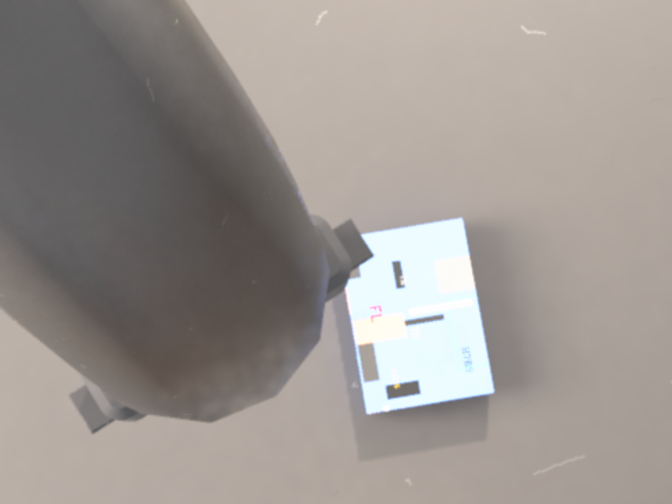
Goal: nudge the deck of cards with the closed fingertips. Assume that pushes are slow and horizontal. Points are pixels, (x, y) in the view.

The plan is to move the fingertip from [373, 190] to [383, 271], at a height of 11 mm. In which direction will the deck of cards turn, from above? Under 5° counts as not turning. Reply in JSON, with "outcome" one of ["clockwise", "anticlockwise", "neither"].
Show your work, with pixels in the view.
In the view, it goes mostly down.
The center of mass is at [414, 316].
The push's line passes left of the center of mass.
Pushing down, left of the center of mass, turns it counterclockwise.
Answer: {"outcome": "anticlockwise"}
